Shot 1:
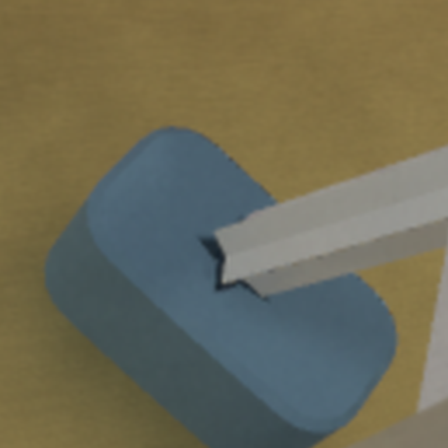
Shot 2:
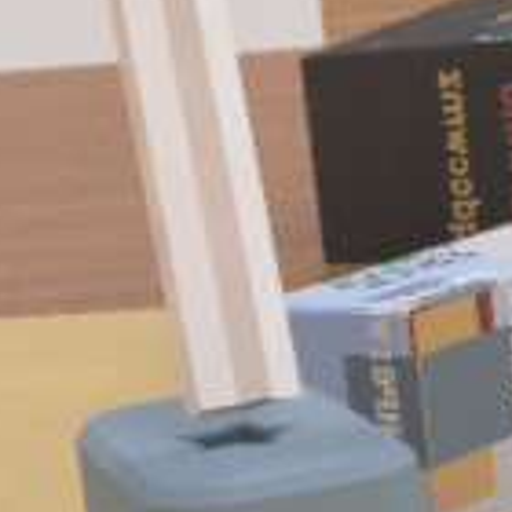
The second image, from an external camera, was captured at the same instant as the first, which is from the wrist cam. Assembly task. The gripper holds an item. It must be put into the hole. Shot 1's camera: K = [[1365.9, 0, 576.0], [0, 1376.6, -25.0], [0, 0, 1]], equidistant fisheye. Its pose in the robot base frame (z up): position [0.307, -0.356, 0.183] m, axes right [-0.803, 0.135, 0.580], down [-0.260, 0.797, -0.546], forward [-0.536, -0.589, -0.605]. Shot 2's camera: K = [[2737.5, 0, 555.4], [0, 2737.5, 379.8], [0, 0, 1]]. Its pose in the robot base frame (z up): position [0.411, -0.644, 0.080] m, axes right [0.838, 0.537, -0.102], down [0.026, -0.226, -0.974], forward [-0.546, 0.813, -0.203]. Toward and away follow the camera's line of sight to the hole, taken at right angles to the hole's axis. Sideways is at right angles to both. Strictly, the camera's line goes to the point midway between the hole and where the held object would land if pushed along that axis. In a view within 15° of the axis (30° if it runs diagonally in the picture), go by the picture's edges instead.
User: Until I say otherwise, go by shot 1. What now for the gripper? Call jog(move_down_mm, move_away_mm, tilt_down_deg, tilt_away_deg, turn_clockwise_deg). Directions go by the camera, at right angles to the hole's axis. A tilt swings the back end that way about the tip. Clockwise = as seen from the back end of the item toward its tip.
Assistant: jog(0.1, 1.0, -17, -1, -1)
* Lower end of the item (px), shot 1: (245, 255)
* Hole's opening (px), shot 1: (241, 260)
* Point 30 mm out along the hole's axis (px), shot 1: (339, 164)
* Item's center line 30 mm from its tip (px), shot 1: (391, 210)
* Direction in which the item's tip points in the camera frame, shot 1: [-0.76, 0.32, 0.56]
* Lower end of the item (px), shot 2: (243, 406)
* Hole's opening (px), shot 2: (236, 435)
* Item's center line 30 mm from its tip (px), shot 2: (186, 114)
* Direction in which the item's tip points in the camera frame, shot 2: [0.20, 0.98, -0.07]
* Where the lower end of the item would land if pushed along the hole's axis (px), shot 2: (246, 434)
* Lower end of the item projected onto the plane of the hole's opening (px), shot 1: (237, 263)
